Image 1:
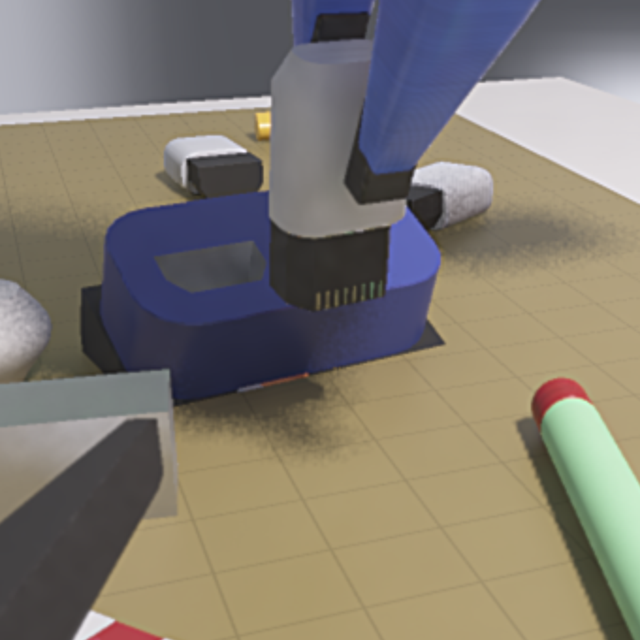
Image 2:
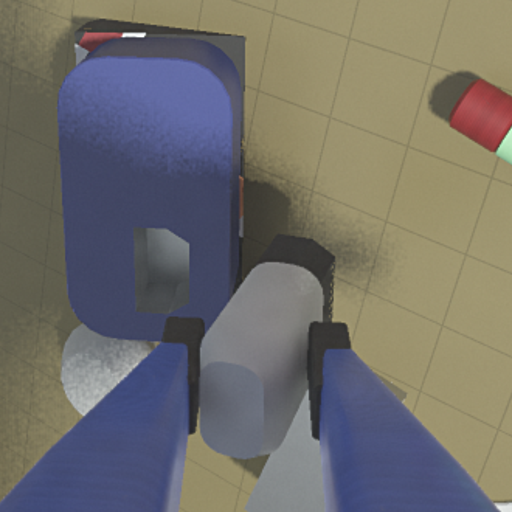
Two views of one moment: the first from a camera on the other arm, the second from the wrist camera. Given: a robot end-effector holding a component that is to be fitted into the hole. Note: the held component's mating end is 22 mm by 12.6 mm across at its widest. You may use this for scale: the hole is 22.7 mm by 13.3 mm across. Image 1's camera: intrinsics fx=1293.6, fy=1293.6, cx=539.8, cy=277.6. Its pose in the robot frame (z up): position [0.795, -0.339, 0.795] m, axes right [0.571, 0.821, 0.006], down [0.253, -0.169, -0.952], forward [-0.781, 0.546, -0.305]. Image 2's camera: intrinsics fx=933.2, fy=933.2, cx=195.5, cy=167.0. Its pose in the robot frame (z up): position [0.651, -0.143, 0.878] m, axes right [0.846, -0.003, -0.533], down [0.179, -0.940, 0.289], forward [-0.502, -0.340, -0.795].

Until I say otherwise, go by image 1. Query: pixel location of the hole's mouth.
(215, 267)

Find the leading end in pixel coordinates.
(334, 290)

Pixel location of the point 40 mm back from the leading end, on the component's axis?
(342, 97)

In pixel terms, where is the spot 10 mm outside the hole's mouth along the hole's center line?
(219, 230)

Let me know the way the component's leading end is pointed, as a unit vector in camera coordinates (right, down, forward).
[-0.11, 0.88, 0.46]

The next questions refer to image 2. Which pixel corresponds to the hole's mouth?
(161, 271)

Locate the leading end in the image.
(305, 284)

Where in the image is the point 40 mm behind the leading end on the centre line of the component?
(246, 383)

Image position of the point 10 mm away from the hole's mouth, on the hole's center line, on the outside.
(154, 291)

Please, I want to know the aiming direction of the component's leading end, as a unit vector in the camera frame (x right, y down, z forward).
[0.36, -0.33, 0.87]

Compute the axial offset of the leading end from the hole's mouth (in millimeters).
19.9 mm

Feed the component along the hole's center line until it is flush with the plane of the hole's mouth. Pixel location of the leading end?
(307, 245)

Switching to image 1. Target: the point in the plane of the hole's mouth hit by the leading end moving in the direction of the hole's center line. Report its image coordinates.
(320, 364)

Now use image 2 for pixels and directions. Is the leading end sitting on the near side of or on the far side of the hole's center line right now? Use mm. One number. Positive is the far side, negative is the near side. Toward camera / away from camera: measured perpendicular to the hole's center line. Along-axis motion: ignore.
-15.7

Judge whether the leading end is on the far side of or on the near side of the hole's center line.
near side

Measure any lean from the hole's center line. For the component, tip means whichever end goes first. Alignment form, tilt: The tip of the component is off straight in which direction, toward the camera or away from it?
The tip is off straight by 3.2° toward the camera.

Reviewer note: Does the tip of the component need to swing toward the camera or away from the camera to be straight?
The tip needs to swing 3.2° away from the camera.

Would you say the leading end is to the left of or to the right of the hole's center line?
right

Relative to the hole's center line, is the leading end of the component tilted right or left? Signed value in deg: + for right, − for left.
12.6

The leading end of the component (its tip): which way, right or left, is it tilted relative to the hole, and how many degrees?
Right, 12.6°
